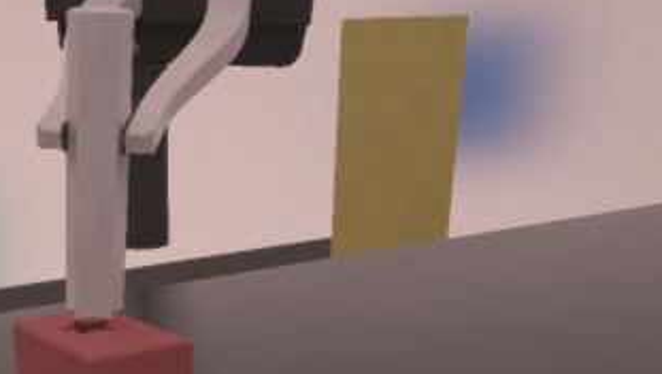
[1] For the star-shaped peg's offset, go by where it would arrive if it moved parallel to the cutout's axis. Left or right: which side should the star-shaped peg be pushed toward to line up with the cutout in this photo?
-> left
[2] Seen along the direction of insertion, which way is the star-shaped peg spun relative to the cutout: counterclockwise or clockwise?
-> It's spun clockwise.
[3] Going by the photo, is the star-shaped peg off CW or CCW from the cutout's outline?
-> It's off 28° CW.
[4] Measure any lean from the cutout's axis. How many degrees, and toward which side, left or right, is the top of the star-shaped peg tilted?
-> 4 degrees, right
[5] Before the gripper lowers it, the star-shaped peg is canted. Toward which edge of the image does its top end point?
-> Right
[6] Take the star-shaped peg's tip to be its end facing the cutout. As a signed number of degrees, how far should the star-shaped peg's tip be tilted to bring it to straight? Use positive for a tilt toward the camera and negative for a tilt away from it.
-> +6°
